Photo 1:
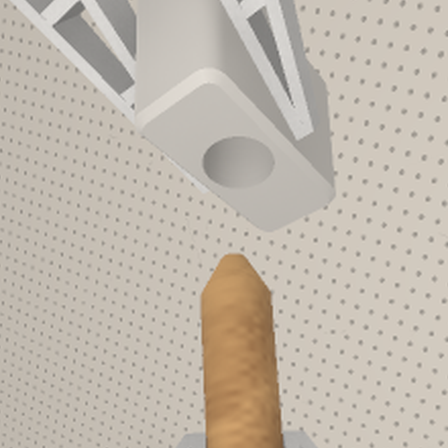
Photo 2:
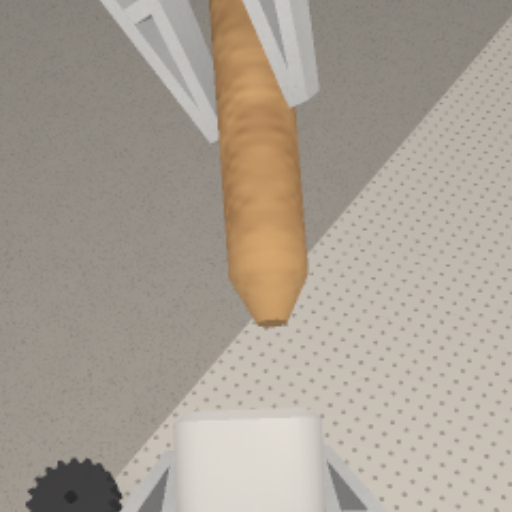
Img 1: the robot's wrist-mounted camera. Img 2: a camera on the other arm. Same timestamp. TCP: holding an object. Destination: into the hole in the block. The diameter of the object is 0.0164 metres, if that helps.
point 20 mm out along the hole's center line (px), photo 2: (242, 321)
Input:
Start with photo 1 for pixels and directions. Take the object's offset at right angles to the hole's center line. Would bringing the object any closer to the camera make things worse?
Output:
No
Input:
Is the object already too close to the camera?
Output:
No
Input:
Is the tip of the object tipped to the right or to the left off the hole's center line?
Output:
left
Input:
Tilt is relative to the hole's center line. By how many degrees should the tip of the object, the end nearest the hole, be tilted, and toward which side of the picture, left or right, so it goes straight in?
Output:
2° to the right
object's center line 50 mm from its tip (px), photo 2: (254, 88)
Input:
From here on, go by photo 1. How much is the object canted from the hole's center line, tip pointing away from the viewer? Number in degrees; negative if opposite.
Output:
+1
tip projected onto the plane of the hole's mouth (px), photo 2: (276, 423)
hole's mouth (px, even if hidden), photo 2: (246, 422)
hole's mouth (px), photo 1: (238, 164)
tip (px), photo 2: (272, 323)
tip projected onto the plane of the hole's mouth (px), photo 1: (231, 186)
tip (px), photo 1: (233, 261)
